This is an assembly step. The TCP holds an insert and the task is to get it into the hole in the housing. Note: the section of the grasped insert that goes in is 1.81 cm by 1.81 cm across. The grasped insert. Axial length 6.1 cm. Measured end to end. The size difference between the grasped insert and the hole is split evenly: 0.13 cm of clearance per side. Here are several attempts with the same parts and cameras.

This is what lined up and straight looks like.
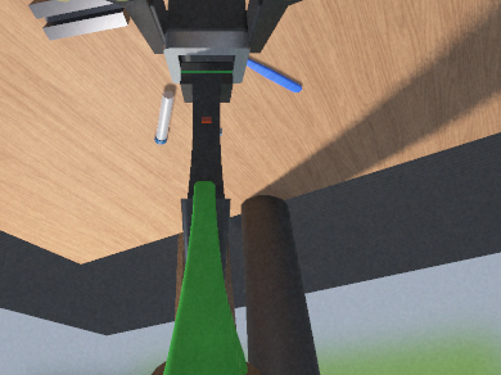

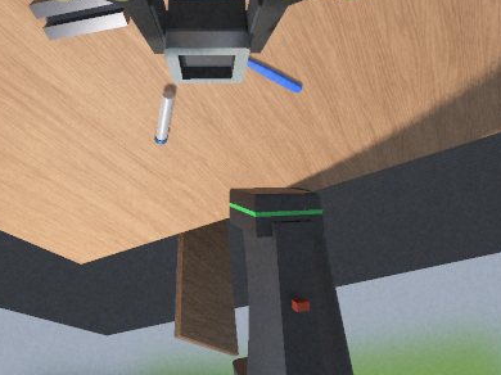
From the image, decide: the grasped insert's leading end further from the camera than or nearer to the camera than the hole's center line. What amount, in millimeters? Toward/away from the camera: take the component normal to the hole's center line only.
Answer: Nearer, 8.4 mm
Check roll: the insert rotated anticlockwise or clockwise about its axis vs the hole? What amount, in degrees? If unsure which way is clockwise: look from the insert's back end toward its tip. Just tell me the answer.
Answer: Clockwise, 16°
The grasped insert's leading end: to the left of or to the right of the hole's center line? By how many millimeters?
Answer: Right, 18.7 mm
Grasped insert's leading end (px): (270, 190)

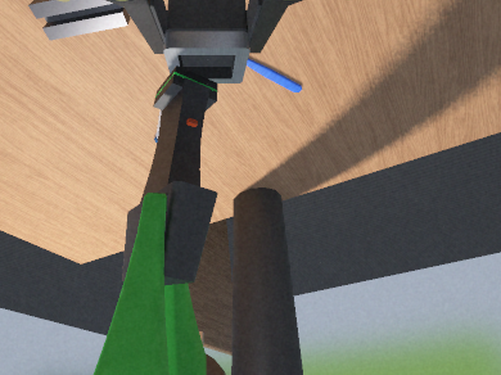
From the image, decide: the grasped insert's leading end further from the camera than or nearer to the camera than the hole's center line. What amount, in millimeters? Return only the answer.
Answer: Further, 7.1 mm
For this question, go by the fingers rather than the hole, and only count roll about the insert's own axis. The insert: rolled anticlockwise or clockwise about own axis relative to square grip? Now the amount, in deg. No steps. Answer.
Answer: Clockwise, 29°
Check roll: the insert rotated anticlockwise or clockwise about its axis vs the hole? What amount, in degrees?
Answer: Clockwise, 30°
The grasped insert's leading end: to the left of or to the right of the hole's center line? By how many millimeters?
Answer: Left, 7.7 mm
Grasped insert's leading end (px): (186, 85)

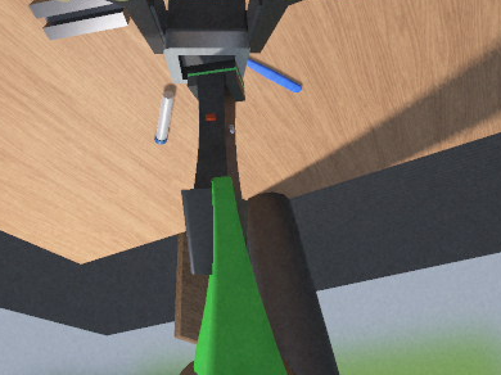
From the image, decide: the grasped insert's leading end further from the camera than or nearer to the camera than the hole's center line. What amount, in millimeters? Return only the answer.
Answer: Further, 3.1 mm
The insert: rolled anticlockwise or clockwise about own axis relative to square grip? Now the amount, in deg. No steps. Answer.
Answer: Anticlockwise, 15°
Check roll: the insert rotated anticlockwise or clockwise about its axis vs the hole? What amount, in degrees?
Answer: Anticlockwise, 15°
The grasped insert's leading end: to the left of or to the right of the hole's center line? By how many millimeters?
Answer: Right, 4.0 mm
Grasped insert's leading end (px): (217, 73)

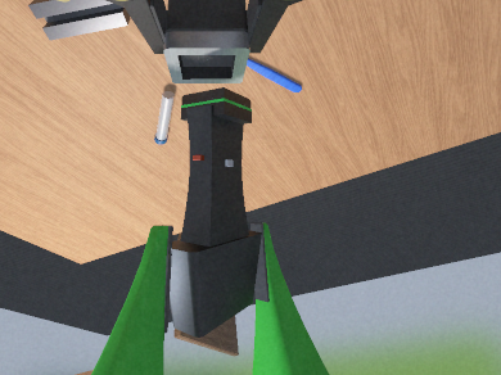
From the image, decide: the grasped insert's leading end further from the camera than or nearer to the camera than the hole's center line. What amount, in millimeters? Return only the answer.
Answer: Further, 0.2 mm
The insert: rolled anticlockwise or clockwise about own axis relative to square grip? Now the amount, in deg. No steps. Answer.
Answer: Clockwise, 11°
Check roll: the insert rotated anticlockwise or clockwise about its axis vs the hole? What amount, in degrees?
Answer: Anticlockwise, 36°
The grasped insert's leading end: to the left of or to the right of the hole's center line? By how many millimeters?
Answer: Right, 3.7 mm
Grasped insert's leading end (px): (216, 96)

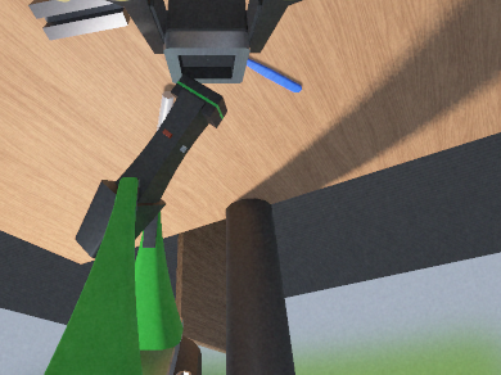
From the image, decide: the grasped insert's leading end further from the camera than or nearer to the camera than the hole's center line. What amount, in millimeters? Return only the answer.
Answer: Further, 7.7 mm
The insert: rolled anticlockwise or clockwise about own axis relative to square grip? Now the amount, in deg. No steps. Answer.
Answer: Anticlockwise, 6°
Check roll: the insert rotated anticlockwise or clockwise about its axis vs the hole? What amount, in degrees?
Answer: Anticlockwise, 8°
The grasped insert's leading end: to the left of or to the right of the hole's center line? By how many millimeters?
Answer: Right, 0.1 mm
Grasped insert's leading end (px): (207, 92)

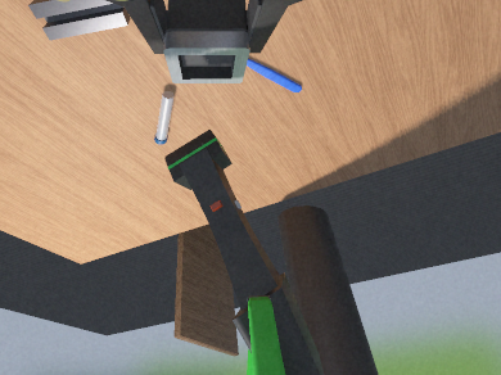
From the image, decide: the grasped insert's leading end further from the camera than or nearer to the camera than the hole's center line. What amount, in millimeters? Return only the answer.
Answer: Further, 8.6 mm
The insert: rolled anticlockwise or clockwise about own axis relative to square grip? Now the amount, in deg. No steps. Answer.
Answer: Anticlockwise, 4°
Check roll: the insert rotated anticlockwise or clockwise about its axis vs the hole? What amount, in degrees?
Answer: Anticlockwise, 12°
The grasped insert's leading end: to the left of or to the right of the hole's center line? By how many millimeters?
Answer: Left, 4.2 mm
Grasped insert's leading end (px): (194, 149)

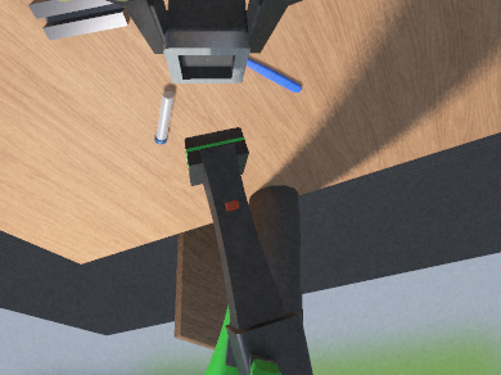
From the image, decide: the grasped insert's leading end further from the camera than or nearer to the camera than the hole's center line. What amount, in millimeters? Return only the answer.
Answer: 0.0 mm
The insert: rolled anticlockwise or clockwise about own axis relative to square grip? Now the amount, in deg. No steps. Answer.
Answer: Clockwise, 7°
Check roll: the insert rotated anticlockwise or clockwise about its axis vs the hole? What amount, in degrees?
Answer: Clockwise, 3°
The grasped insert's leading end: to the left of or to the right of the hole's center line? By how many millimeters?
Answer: Right, 1.7 mm
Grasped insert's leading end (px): (211, 144)
